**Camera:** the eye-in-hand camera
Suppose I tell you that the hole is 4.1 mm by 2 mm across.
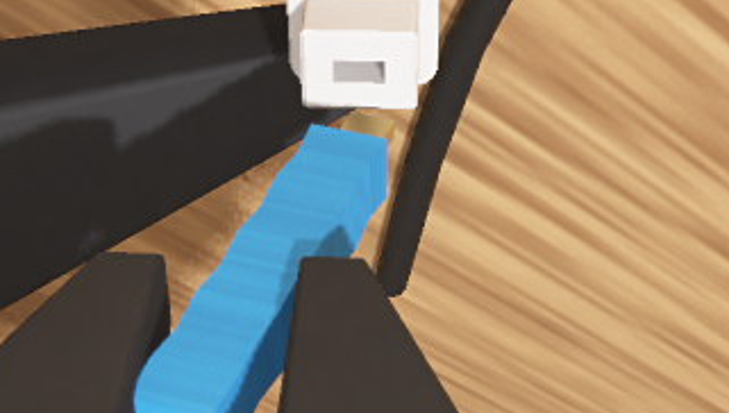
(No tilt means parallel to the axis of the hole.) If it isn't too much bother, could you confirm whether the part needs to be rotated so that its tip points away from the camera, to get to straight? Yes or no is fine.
Yes
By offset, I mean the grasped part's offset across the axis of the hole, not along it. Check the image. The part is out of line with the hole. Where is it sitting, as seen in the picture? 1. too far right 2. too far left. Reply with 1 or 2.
1
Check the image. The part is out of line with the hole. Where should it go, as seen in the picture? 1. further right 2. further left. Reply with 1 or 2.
2
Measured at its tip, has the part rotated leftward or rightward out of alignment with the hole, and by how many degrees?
Rightward, 17°
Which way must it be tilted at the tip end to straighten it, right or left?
left
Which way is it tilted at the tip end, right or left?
right
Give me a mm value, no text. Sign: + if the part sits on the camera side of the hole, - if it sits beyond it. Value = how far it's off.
-3
